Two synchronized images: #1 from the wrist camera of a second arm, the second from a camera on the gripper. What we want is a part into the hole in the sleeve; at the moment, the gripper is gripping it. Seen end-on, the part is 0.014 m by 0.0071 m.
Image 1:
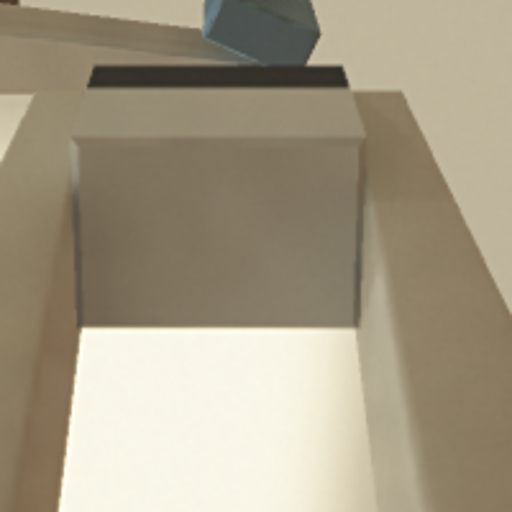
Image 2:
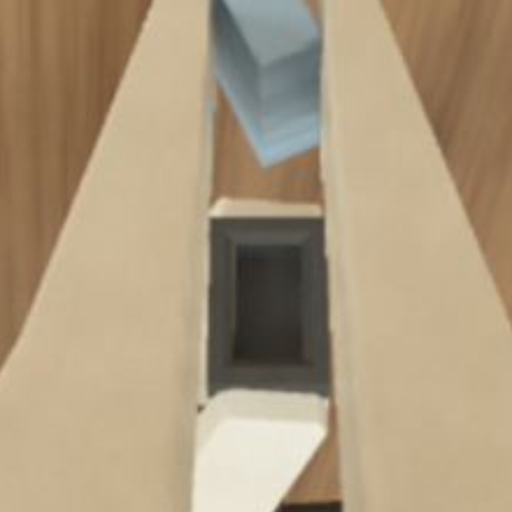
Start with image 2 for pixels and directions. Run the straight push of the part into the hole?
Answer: Not yet. Turn the part 25 degrees clockwise, as seen from its rear end. Shift the part 5.7 mm toward the viewer. Then guide it straight in.

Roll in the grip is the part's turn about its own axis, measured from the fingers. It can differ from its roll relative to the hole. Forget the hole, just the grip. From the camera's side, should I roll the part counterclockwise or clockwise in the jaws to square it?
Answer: clockwise

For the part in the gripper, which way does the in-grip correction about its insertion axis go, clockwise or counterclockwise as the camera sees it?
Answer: clockwise
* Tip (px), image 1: (261, 37)
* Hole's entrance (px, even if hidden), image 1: (218, 149)
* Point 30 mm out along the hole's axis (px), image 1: (218, 72)
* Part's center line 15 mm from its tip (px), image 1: (258, 13)
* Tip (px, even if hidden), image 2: (265, 105)
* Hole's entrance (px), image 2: (267, 297)
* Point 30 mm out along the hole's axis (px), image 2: (267, 217)
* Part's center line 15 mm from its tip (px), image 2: (263, 39)
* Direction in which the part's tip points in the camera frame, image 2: [0.02, 0.54, 0.84]
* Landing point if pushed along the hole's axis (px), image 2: (265, 258)
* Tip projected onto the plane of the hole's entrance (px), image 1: (276, 152)

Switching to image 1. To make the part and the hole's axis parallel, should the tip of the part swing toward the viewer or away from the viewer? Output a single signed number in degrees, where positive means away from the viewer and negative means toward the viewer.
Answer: 1
